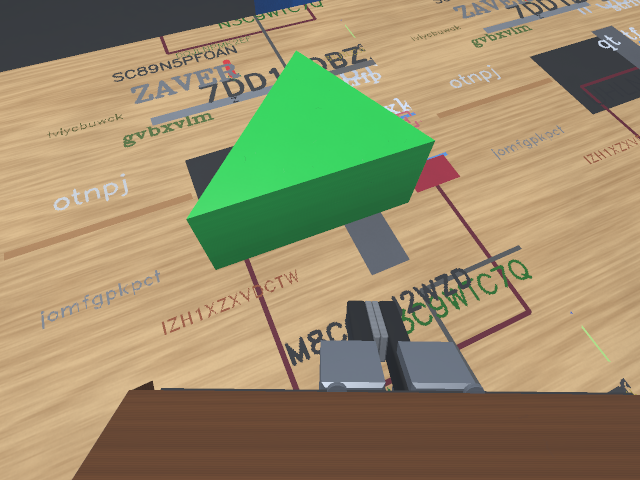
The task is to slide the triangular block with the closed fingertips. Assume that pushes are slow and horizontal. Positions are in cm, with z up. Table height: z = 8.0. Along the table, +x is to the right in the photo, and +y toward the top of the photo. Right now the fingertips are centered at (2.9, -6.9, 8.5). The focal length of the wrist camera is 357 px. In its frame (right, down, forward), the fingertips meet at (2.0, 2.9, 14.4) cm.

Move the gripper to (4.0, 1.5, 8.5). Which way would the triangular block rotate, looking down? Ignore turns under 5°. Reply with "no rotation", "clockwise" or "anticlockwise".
anticlockwise

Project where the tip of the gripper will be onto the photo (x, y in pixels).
(380, 153)

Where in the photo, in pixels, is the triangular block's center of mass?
(310, 163)

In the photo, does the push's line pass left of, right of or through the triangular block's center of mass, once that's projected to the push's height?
Right of it

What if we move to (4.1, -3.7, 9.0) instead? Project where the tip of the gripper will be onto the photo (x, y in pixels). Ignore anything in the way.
(395, 237)

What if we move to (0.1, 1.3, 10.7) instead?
(303, 120)
